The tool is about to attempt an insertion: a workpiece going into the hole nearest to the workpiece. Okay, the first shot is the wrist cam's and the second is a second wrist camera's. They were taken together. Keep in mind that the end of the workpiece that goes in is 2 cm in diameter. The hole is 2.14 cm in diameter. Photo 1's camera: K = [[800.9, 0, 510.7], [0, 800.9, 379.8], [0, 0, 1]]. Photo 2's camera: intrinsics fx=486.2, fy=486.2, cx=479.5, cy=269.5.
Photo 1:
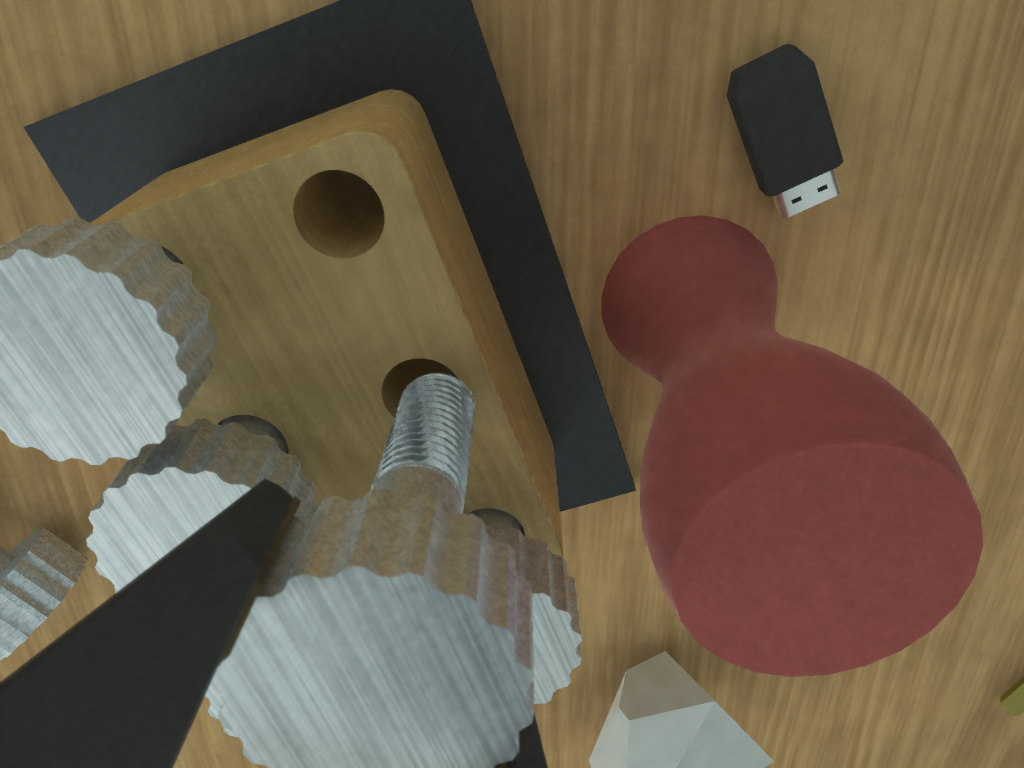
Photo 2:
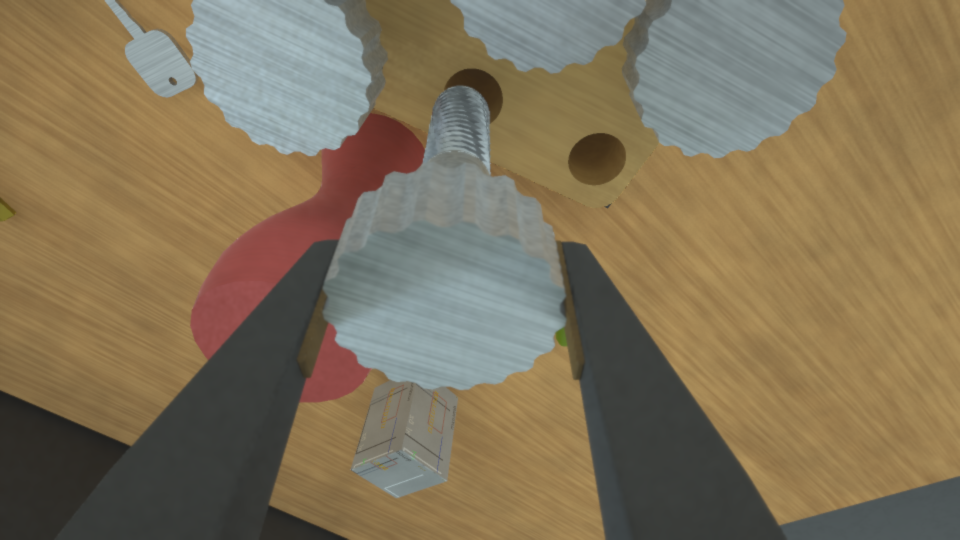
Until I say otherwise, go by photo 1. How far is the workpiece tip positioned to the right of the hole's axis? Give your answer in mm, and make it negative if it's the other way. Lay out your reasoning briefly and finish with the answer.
Leading end at (438, 405), hole at (422, 394)
Gap along the axis ≈ 4.9 mm
Pushed straight in, it lands at (439, 396)
Its miss has a component of 17.7 px to the right
Scale that way ≈ 3.79 px/mm
Offset = 17.7 / 3.79 = 4.7 mm
Answer: 4.7
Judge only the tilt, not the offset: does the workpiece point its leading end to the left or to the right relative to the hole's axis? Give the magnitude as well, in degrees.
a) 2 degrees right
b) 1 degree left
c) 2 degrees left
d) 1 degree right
a
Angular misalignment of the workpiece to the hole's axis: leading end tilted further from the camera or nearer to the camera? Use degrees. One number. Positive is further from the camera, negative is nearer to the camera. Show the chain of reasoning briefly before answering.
If it were straight, the workpiece would be seen about 31° from end-on
It's seen about 27° from end-on
Its tail end leans 31 - 27 = 4° nearer to the camera, so its leading end points further from the camera
Answer: 4
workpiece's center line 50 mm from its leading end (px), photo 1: (414, 514)
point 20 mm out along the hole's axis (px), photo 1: (414, 435)
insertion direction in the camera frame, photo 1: [0.00, -0.48, 0.88]
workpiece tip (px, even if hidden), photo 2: (461, 112)
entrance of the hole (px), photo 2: (472, 99)
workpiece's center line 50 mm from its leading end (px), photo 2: (455, 188)
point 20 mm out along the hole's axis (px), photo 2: (467, 121)
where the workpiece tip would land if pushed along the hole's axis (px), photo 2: (462, 107)
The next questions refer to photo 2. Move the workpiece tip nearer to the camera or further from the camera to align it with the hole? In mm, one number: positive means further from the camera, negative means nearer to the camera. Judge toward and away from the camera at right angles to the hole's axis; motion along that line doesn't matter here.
-3.7
